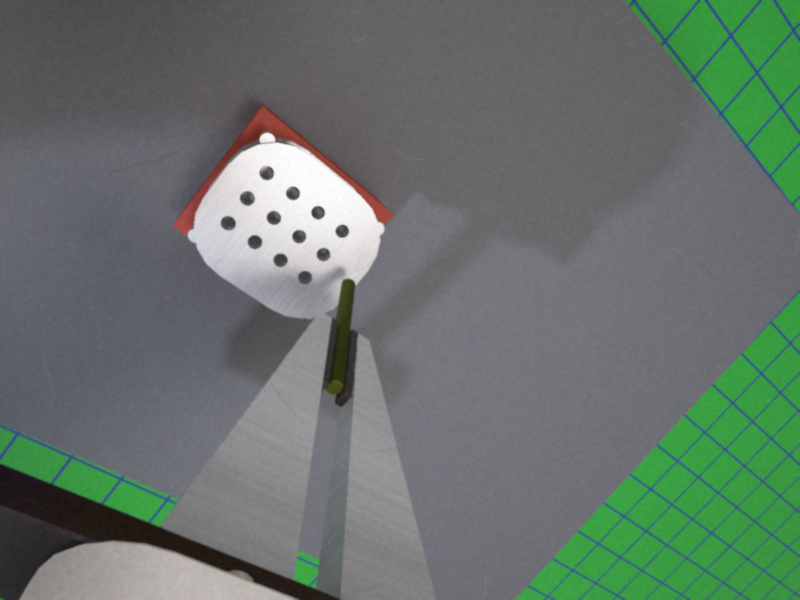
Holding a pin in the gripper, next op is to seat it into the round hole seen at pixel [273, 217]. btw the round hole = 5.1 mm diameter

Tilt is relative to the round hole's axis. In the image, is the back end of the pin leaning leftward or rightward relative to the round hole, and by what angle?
Leftward, 14°
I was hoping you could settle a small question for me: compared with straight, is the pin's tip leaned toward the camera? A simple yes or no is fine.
Yes
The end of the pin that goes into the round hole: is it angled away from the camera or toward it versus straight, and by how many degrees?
Toward the camera, 8°
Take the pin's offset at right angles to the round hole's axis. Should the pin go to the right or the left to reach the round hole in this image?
The left
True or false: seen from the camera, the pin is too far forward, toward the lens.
False
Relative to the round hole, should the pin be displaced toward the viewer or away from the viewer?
Toward the viewer
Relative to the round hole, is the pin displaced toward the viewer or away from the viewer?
Away from the viewer
